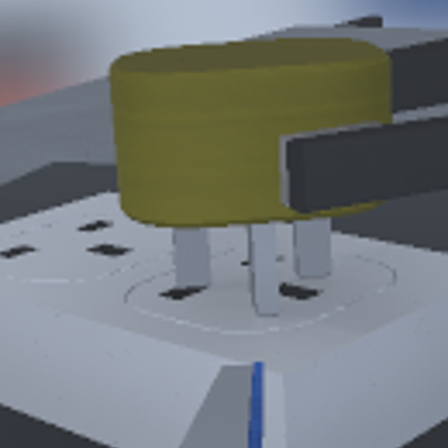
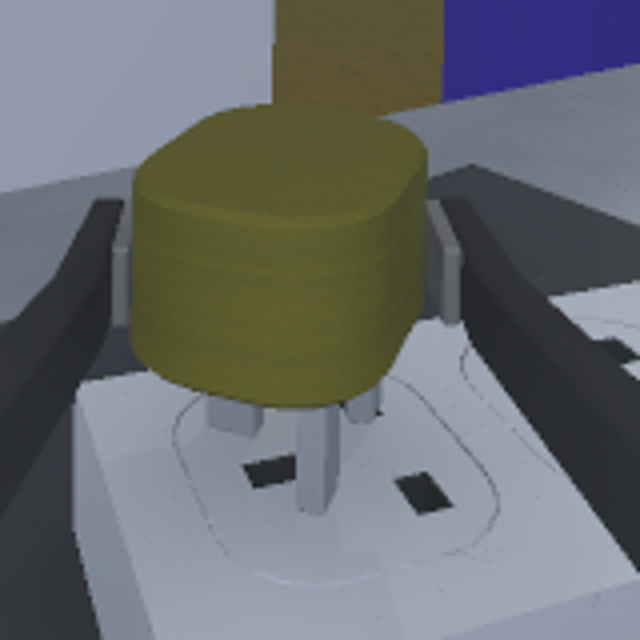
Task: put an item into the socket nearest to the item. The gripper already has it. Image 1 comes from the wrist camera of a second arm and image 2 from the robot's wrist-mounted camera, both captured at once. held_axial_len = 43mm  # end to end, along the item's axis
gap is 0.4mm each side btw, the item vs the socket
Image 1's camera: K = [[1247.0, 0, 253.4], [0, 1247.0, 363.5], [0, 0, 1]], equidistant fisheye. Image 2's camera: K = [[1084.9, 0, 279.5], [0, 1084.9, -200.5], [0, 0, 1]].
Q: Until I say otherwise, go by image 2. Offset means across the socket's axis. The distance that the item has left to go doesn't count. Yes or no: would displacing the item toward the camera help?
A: Yes

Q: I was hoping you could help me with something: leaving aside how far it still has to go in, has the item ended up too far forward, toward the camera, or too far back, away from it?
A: back

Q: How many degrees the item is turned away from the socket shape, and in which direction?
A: 41° clockwise

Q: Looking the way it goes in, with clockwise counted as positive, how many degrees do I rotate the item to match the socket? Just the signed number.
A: -41

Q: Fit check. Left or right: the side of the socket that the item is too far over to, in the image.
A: Left
